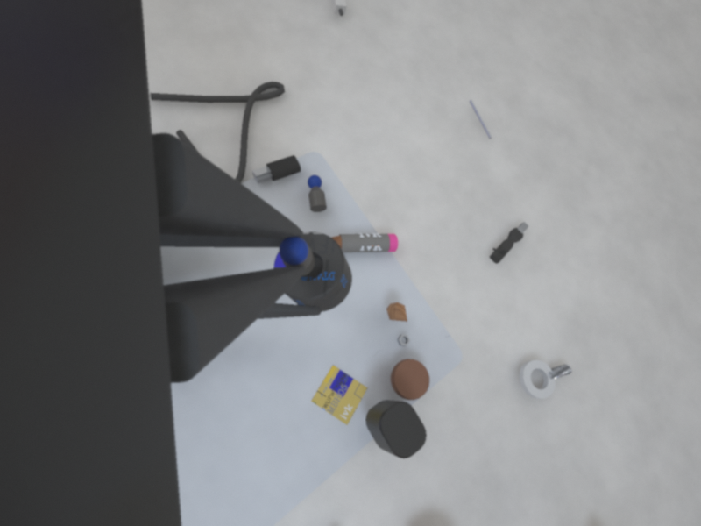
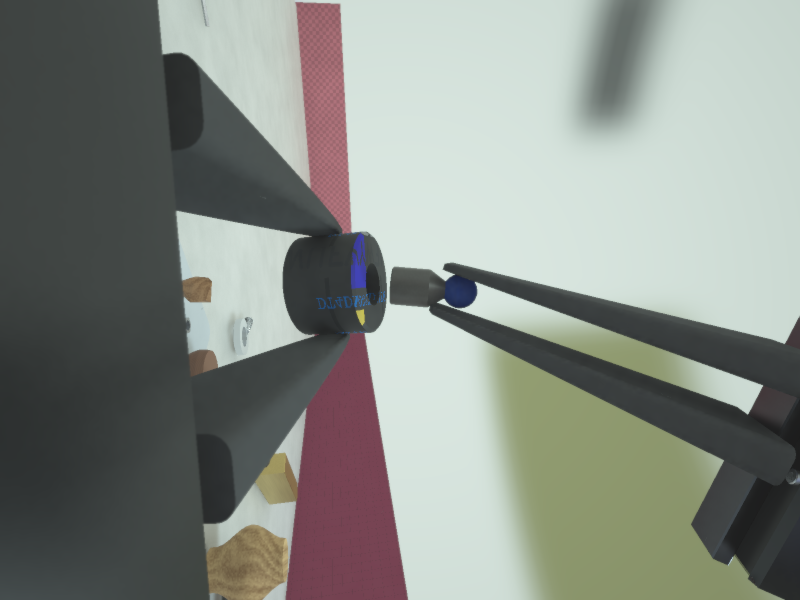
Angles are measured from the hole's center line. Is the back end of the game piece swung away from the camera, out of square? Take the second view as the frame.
Yes

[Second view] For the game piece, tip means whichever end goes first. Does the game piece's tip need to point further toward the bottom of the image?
Yes

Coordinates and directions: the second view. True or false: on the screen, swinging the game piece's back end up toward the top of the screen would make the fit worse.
False

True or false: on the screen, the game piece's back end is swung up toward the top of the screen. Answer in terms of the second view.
False

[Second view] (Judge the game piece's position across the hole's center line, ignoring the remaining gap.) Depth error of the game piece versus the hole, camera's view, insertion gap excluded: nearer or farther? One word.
nearer

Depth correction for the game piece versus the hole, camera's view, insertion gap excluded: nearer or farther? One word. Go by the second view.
farther

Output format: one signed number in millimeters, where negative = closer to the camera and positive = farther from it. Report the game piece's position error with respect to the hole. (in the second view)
-2

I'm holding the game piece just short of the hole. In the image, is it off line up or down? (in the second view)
down
